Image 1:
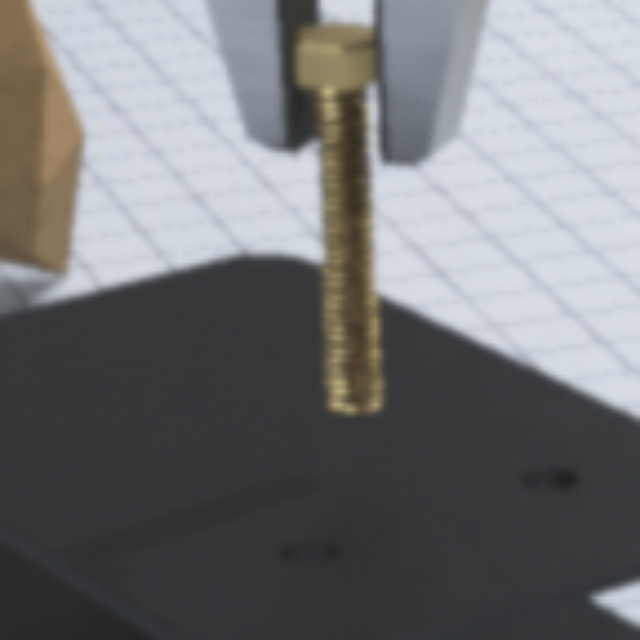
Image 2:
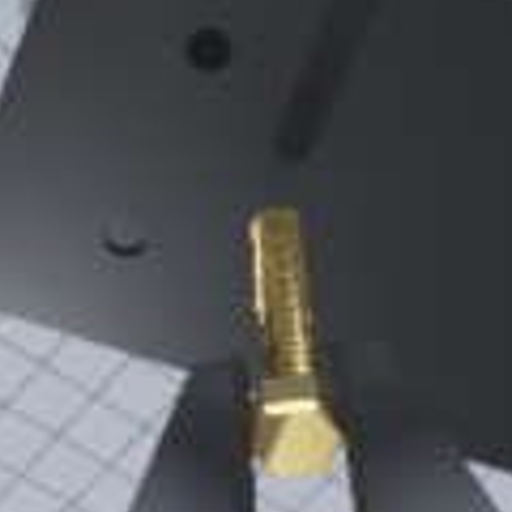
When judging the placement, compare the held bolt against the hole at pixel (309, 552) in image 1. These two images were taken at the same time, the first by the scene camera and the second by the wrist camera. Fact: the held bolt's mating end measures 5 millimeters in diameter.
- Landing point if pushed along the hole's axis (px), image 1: [357, 465]
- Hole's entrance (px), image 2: [209, 50]
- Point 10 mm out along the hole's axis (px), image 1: [304, 446]

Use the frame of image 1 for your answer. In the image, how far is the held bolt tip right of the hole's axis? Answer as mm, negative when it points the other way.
4.6

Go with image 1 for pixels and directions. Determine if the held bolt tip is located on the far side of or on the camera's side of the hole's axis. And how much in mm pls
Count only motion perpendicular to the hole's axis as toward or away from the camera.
Far side, 19.6 mm
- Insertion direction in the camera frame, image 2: [-0.04, -0.39, 0.92]
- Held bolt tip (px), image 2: [275, 222]
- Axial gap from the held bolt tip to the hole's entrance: 5.8 mm
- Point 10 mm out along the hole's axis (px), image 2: [208, 89]
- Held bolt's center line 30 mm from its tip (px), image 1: [341, 86]
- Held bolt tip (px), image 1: [354, 406]
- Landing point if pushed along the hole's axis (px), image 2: [273, 196]
